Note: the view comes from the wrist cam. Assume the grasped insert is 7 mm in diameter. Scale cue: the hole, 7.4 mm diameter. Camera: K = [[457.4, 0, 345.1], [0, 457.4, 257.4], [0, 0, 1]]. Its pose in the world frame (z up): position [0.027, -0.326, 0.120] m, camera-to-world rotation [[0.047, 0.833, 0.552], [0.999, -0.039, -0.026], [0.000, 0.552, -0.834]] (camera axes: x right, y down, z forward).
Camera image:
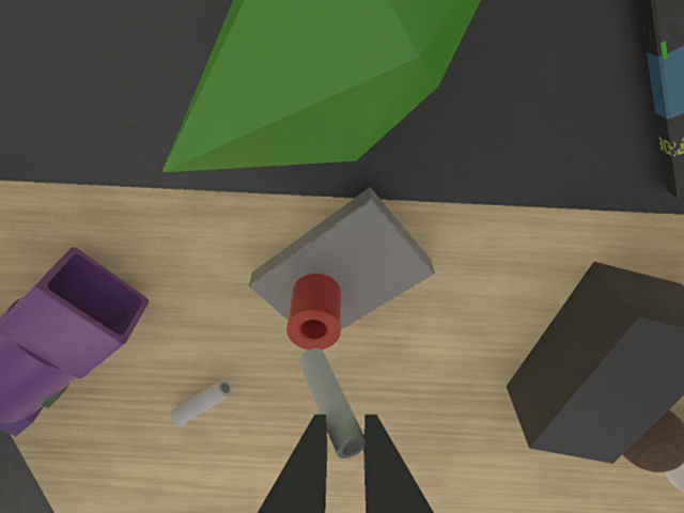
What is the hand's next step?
Tilt the grasped insert's tail end 22.0 degrees to the left, pivoting on its tip. Then push it straight in.

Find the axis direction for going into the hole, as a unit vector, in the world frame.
[0.00, 0.00, -1.00]

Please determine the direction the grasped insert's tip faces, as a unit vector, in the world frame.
[-0.04, -0.37, -0.93]

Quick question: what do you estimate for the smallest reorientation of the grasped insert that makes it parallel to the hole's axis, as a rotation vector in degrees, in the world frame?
[22, -3, 0]

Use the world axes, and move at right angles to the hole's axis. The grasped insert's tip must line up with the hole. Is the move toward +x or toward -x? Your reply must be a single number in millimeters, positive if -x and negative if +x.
0
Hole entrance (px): (313, 331)
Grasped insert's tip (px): (311, 358)
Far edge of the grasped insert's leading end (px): (310, 368)
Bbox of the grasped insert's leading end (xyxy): [298, 348, 324, 368]
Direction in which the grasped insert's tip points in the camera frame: [-0.37, -0.53, 0.76]
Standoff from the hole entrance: 10 mm
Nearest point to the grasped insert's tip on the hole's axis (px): (311, 358)
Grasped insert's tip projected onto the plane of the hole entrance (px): (313, 330)
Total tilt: 22.0 degrees
